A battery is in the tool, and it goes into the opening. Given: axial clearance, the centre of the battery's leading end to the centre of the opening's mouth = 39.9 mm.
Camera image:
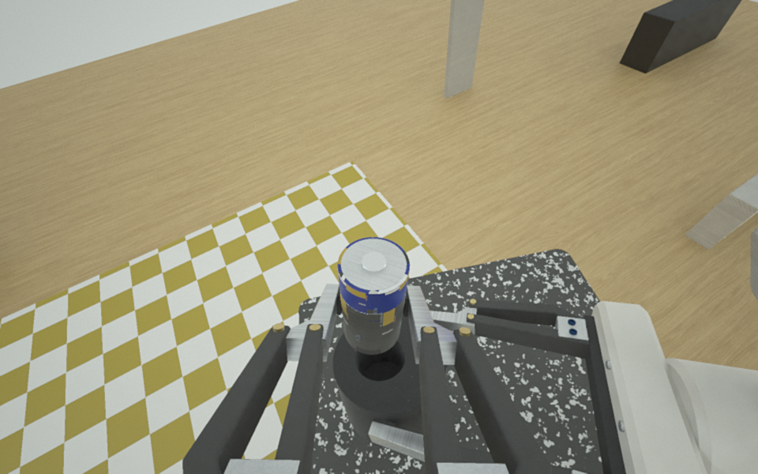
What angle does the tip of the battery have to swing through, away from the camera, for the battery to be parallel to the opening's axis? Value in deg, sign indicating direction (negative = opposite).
-10

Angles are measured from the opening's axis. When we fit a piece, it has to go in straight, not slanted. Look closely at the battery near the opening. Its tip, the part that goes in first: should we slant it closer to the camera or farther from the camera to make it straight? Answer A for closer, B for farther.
A

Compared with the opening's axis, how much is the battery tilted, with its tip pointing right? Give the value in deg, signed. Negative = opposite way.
-5

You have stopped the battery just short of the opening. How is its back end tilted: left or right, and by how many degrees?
Right, 5°

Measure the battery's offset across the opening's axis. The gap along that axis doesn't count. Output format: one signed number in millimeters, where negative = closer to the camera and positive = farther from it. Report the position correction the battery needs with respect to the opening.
6
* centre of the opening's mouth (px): (380, 356)
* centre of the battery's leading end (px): (372, 327)
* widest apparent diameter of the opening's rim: 50 px
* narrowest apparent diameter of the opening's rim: 45 px
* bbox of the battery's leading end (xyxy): [344, 303, 399, 354]
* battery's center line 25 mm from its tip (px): (372, 305)
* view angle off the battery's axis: 28°
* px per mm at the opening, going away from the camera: 1.3
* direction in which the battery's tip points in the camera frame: [-0.03, 0.68, 0.73]
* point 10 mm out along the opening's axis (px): (378, 348)
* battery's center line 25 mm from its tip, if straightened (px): (367, 298)
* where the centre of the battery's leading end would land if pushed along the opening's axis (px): (378, 365)
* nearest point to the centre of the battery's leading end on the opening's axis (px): (374, 319)
